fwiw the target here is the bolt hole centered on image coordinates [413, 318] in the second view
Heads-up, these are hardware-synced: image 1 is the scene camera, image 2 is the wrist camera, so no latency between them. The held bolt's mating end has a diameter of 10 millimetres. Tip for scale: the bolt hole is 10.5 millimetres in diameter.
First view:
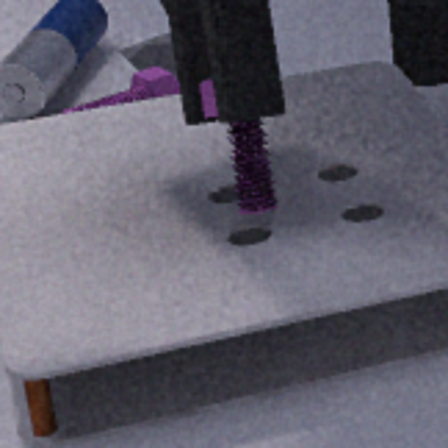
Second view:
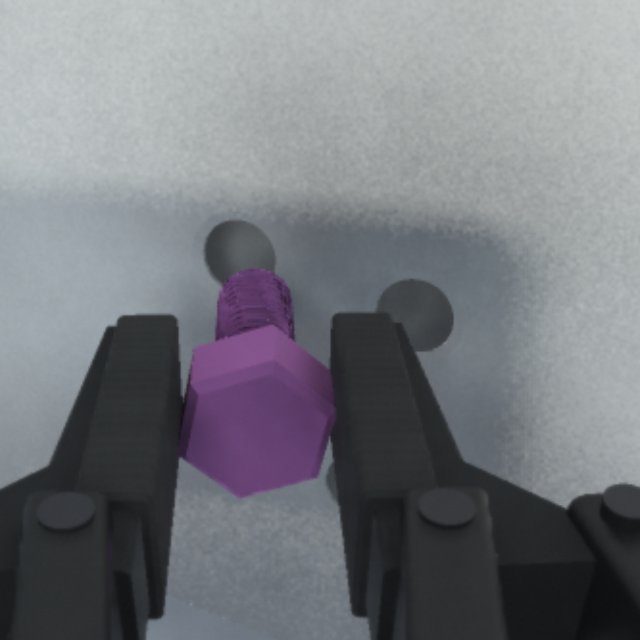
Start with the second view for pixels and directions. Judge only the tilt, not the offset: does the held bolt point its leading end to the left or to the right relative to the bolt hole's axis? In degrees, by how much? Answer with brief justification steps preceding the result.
Leading end at [254, 300]
30 mm back along its center line: [255, 423]
If it were straight, that would be at [162, 392]
The difference has a component of 87.7 px to the right
At about 8.8 px/mm, that's 87.7 / 8.8 = 10.0 mm
Its rear end leans asin(10.0 / 30) = 19° that way, so its leading end points to the left
Answer: 19 degrees left
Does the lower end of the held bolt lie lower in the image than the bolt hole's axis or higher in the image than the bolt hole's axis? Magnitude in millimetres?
1.0 mm higher
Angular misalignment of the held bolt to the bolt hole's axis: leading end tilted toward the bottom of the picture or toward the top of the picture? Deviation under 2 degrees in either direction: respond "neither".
Up
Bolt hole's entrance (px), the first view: [228, 191]
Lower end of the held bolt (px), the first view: [259, 211]
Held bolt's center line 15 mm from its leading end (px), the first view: [249, 149]
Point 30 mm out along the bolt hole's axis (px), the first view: [213, 79]
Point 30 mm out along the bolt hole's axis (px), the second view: [359, 417]
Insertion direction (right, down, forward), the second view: [0.33, -0.42, 0.84]
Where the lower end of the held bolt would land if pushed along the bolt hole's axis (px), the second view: [261, 293]
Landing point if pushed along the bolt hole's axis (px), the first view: [260, 222]
